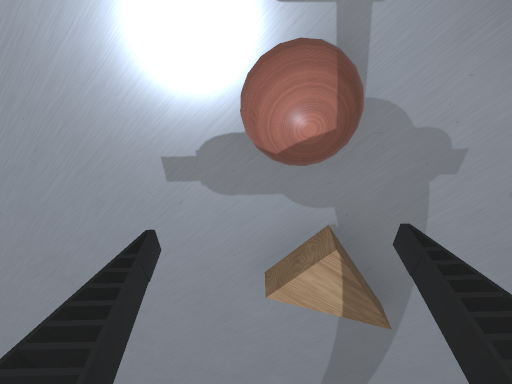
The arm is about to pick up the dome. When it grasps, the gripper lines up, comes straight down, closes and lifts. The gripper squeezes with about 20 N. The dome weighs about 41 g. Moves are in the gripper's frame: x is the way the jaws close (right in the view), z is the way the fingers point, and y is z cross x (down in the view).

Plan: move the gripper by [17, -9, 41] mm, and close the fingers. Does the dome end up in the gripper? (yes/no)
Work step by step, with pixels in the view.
Open fingertips: [205, 174] and [399, 168]
Their height above the table: 15 mm
Way in: clear.
The fingers overlap it by 4 mm from their tips.
They only catch its edge, so the first finger pushes it aside.
Answer: no

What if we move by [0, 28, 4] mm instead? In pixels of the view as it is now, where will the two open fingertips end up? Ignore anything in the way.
[173, 272] and [378, 267]

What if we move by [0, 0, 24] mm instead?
[171, 207] and [376, 201]

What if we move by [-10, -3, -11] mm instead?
[126, 255] and [385, 249]

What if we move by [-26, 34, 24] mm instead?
[139, 251] and [319, 247]
